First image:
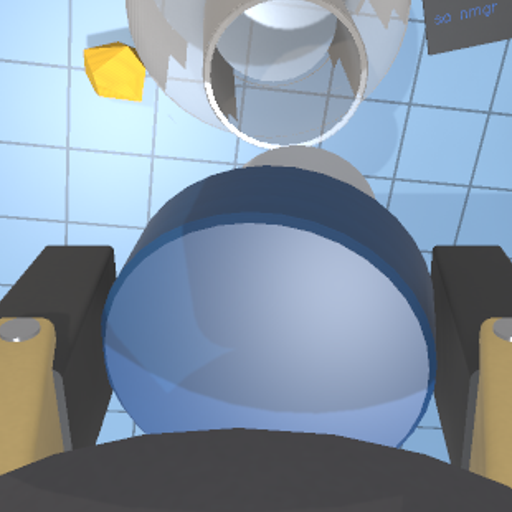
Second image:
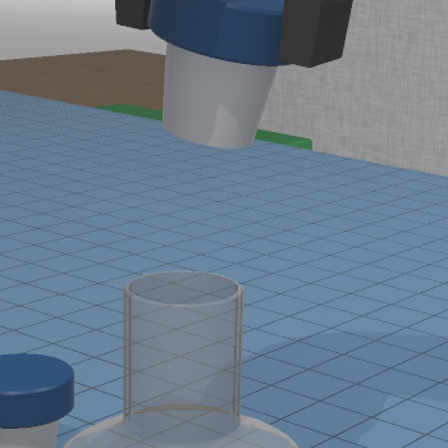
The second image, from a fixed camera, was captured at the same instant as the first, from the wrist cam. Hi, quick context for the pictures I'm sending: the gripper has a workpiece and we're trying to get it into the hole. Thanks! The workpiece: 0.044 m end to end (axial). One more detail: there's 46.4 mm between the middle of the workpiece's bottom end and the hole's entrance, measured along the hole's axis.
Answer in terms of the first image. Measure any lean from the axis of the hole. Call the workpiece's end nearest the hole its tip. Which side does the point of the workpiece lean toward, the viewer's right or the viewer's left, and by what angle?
The viewer's right, 11°
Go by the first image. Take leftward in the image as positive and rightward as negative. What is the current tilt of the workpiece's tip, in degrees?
-11°
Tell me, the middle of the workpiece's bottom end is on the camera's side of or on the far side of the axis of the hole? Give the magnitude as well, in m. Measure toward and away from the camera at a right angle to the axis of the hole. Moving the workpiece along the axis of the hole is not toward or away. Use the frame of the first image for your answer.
0.010 m to the far side
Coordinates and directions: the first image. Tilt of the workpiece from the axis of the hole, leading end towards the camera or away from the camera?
Away
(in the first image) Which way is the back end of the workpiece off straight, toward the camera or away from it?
Toward the camera, by 3°.
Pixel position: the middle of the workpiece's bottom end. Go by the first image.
[300, 217]
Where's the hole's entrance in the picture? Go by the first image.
[286, 75]
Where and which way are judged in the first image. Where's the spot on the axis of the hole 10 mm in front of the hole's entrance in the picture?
[289, 91]
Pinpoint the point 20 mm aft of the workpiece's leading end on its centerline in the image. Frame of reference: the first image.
[286, 276]
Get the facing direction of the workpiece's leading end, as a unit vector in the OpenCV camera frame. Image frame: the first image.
[0.12, -0.49, 0.86]
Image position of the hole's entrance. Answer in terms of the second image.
[183, 287]
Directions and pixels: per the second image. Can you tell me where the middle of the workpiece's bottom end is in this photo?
[208, 131]
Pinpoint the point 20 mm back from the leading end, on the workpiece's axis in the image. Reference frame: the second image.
[220, 67]
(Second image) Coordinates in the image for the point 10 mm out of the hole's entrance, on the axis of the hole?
[184, 255]
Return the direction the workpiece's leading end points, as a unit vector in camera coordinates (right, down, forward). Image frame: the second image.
[-0.24, 0.90, 0.37]
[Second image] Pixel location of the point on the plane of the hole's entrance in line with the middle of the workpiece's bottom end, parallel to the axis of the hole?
[205, 280]
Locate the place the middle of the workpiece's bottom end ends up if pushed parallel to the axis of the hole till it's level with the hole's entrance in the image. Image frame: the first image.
[281, 119]
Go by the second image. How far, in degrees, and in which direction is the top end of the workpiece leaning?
9° to the right
